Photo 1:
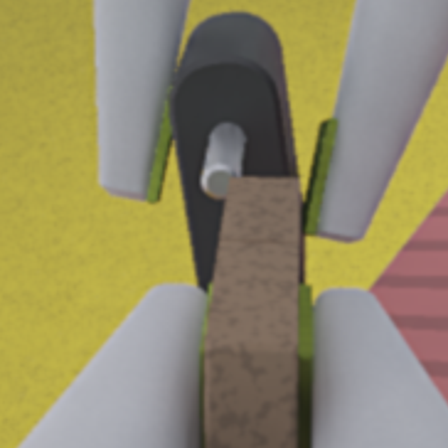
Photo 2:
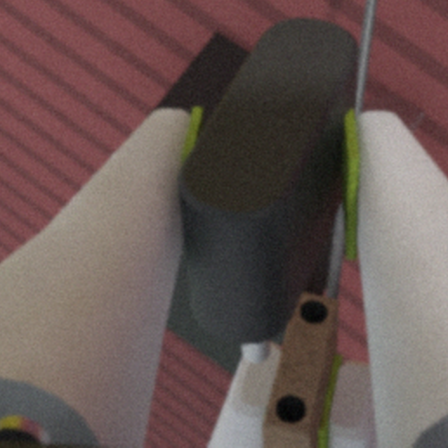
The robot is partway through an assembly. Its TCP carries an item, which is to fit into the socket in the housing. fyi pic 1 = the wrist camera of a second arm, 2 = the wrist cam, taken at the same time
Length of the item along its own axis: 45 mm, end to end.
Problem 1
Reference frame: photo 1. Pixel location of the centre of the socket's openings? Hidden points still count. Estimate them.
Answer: [264, 288]

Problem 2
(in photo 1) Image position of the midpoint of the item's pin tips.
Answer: [231, 256]

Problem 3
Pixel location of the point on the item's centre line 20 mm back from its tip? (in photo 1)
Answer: [238, 199]

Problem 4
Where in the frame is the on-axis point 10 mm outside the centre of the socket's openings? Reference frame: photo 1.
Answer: [266, 254]

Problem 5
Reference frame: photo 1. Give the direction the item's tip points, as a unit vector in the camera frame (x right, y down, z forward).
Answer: [-0.11, 0.33, -0.94]

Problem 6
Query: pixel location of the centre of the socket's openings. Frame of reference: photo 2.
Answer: [302, 358]

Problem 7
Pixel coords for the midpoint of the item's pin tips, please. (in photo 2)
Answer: [278, 305]

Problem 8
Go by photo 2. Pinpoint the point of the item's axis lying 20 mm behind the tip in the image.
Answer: [276, 224]

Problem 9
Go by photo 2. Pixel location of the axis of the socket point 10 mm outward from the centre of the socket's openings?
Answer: [302, 323]

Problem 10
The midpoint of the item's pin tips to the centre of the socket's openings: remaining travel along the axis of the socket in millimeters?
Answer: 12 mm

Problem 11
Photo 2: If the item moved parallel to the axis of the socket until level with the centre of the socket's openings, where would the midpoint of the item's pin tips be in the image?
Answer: [279, 347]

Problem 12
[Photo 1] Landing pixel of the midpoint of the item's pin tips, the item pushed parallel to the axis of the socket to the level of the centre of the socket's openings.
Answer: [226, 297]

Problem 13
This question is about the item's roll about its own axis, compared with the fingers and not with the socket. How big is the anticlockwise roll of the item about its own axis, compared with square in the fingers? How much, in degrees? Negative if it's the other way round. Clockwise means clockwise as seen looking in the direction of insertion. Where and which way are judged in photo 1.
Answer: -19

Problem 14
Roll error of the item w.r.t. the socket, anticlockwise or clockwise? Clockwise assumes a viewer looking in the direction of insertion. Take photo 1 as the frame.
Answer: clockwise

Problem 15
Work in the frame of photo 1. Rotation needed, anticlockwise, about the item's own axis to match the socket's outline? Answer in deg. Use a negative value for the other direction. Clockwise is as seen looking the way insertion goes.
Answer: 8

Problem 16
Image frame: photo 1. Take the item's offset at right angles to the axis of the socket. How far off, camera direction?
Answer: 2 mm too far from the camera.

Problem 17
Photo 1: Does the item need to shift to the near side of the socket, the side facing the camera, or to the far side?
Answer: near
